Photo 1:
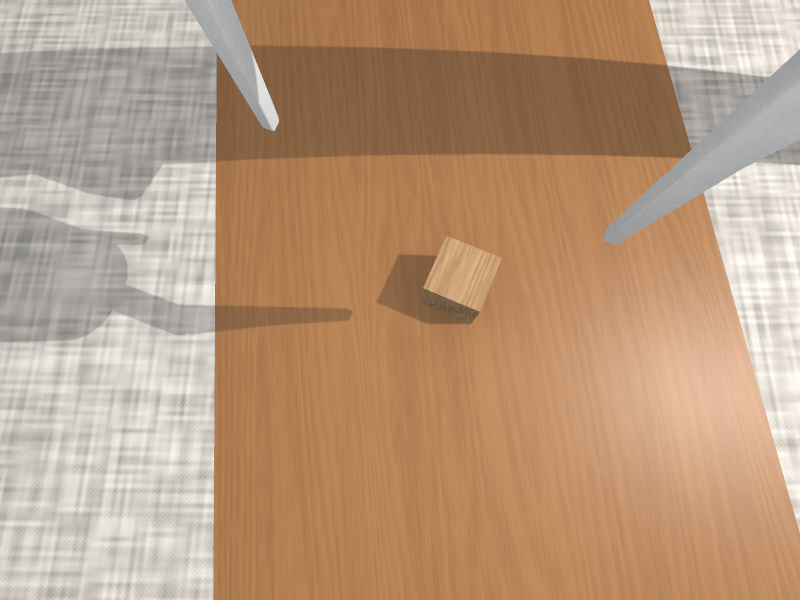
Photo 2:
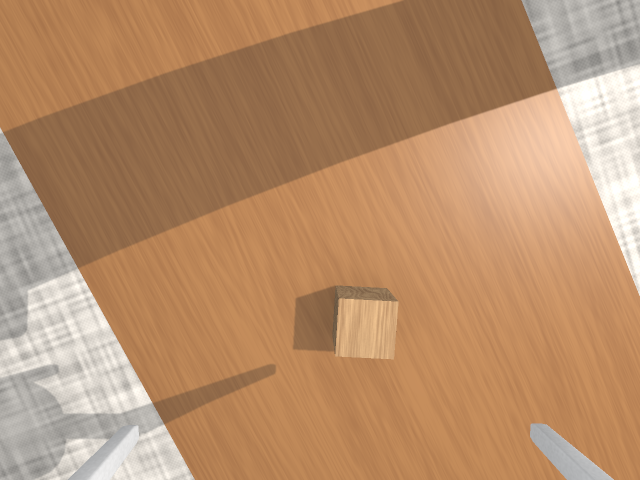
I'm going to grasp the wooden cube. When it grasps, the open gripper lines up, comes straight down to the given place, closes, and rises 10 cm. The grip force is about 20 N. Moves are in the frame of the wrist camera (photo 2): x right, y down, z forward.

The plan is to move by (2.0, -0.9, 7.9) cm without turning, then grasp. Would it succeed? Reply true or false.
false

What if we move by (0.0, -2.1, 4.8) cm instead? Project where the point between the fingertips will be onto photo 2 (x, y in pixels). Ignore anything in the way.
(330, 319)

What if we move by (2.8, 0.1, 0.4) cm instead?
(430, 425)
